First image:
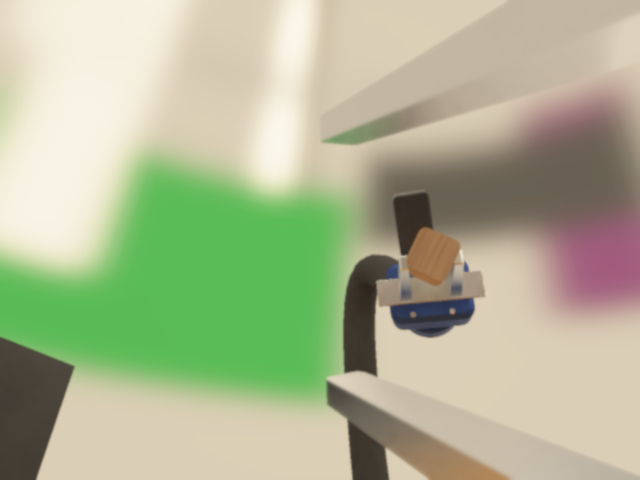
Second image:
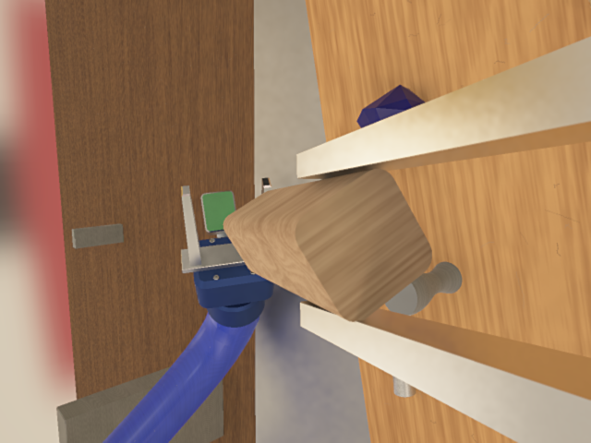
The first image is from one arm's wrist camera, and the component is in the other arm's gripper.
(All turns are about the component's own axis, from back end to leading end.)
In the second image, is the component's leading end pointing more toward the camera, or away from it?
away
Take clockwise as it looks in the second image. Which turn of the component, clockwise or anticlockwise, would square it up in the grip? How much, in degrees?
31° clockwise
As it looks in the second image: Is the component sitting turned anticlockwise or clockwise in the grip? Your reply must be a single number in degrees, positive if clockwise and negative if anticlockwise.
-31
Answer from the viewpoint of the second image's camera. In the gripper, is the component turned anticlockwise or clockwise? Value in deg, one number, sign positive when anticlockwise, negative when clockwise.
31
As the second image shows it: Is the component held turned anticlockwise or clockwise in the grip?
anticlockwise
